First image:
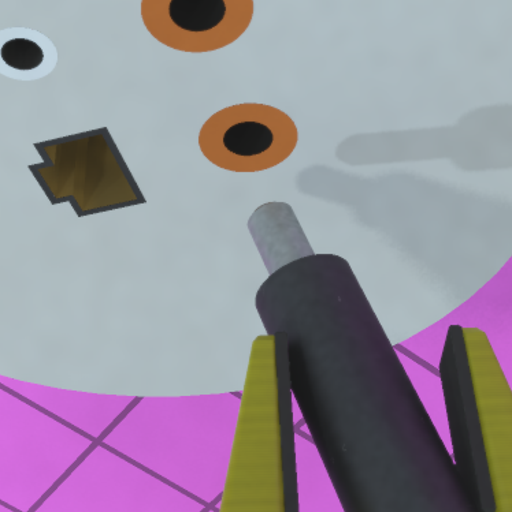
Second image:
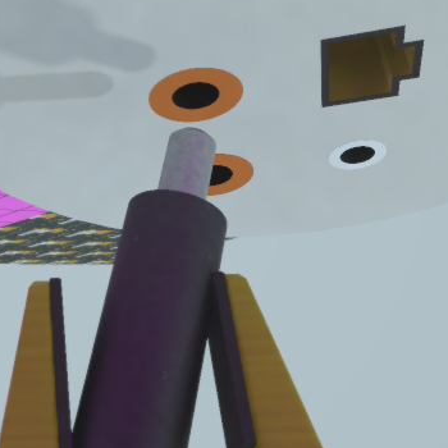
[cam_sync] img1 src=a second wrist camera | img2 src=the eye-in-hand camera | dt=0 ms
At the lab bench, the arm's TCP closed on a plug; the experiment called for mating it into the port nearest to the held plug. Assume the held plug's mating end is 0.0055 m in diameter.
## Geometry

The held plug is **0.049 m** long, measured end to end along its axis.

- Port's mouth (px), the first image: (248, 138)
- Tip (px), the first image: (267, 213)
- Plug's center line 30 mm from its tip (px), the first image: (377, 442)
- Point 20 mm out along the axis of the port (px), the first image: (258, 276)
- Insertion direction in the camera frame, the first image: [-0.02, -0.73, 0.68]
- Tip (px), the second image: (193, 137)
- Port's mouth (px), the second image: (195, 95)
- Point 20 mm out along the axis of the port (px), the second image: (216, 238)
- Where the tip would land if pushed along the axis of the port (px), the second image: (185, 78)
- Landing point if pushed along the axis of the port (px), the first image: (262, 158)

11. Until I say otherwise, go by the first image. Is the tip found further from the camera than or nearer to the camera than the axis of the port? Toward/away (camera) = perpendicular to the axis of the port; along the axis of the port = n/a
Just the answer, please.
Further

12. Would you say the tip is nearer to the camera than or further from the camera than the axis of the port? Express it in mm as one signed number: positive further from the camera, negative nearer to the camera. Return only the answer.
4

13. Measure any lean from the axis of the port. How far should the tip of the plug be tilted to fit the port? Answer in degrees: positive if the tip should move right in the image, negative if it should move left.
+17°
